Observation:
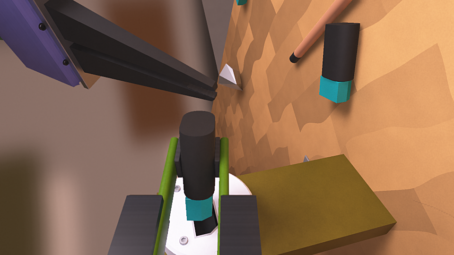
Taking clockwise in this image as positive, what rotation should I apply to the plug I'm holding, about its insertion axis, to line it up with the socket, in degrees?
-14°
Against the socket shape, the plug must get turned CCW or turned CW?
CCW
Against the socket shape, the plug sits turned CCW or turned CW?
CW
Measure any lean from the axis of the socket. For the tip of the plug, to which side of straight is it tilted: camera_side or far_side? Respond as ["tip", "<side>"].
["tip", "camera_side"]
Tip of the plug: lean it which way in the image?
Right
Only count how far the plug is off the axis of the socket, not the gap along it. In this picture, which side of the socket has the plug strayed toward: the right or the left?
It has strayed toward the left.
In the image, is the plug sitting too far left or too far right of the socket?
Left
